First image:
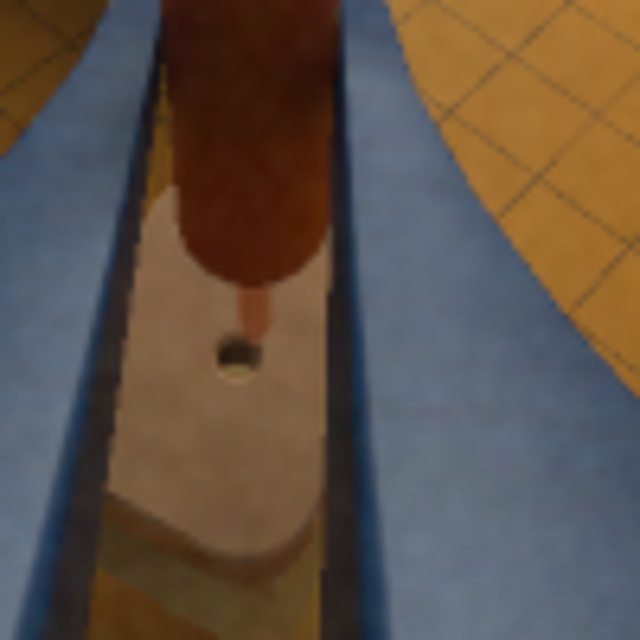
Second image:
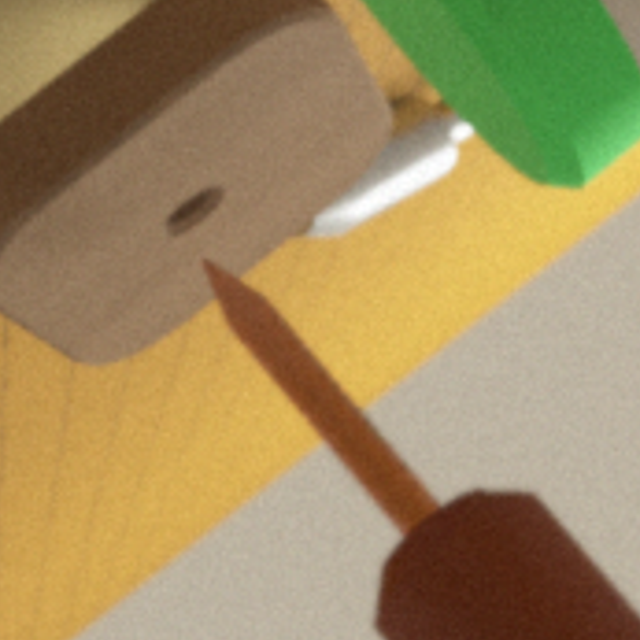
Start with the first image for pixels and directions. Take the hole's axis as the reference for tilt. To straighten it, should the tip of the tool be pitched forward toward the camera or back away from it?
The tip should be pitched forward toward the camera.
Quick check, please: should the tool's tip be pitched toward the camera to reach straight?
Yes
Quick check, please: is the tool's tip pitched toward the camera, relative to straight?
No
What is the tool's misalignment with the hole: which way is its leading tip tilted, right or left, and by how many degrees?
Right, 2 degrees
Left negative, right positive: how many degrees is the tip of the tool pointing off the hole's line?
2°
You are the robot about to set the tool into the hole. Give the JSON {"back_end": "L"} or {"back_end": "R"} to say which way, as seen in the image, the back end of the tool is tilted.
{"back_end": "L"}
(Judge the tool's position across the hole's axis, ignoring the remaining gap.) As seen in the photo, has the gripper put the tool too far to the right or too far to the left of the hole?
It has put it too far to the right.
